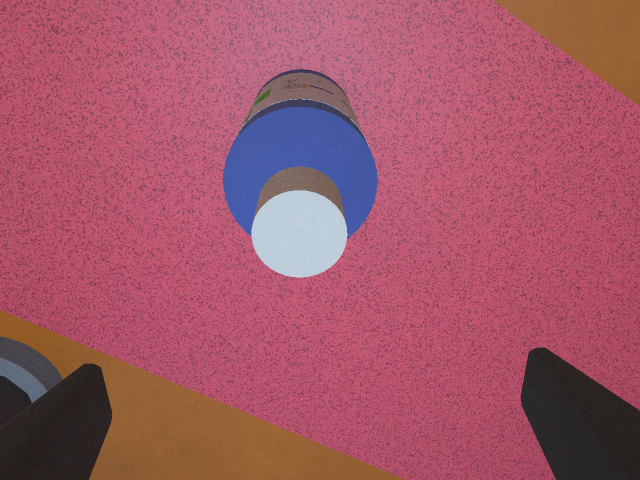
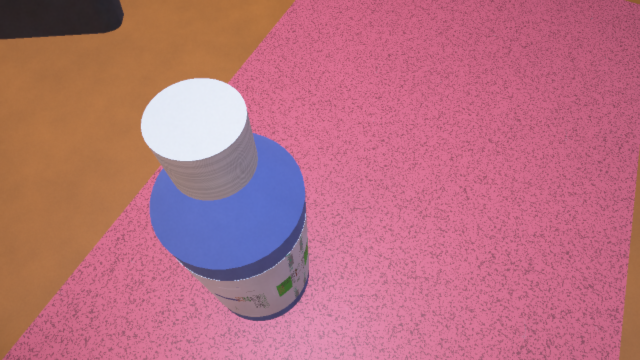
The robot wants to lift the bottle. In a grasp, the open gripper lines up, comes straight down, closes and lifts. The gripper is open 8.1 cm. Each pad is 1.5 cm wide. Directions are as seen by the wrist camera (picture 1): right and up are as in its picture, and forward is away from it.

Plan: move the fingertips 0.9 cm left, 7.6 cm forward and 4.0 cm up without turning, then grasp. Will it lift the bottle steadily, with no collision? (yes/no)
yes

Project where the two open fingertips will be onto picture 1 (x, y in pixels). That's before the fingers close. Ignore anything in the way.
(173, 206) and (411, 199)

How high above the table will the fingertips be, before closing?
12.4 cm

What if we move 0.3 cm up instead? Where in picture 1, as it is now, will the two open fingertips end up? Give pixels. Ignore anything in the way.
(106, 373) and (524, 358)

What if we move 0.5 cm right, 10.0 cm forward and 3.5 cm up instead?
(226, 225) and (435, 218)
